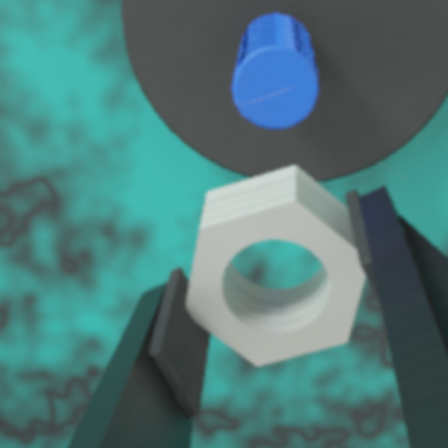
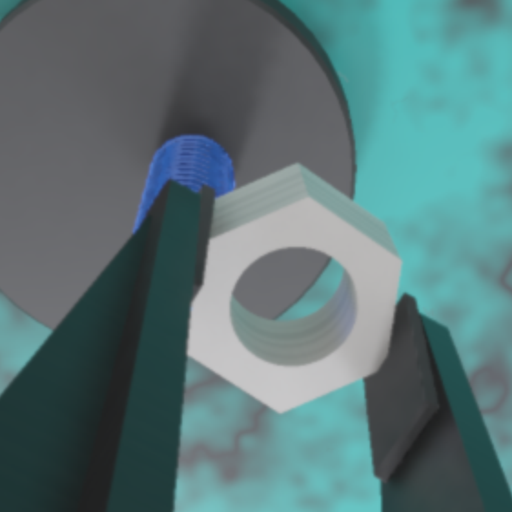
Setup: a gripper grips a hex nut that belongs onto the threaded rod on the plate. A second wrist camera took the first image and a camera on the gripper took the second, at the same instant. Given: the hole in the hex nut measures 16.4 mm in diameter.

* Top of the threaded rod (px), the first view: [275, 88]
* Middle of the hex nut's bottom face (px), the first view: [277, 246]
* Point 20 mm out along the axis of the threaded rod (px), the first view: [275, 115]
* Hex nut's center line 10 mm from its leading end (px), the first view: [276, 275]
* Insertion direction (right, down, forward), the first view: [0.00, -0.35, 0.94]
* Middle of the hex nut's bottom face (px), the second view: [284, 265]
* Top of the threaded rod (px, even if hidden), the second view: [175, 267]
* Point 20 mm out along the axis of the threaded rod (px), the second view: [164, 326]
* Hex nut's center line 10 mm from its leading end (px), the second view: [291, 295]
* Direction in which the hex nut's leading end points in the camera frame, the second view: [-0.09, -0.26, 0.96]
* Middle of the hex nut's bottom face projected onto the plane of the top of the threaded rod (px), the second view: [284, 196]
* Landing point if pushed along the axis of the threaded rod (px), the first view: [277, 196]
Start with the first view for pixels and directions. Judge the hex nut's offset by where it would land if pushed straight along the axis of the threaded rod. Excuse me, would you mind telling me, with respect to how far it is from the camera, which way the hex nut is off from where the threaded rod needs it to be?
Too far from the camera
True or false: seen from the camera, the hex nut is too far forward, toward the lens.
False
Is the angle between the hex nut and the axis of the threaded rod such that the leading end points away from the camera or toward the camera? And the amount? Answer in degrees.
5 degrees toward
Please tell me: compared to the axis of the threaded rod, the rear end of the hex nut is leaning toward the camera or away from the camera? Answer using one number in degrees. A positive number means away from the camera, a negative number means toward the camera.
5
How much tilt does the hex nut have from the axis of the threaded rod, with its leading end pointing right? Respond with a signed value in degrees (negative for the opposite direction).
1
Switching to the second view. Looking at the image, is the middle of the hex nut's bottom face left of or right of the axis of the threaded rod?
Right
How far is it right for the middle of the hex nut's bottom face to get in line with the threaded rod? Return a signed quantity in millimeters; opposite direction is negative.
-15.7
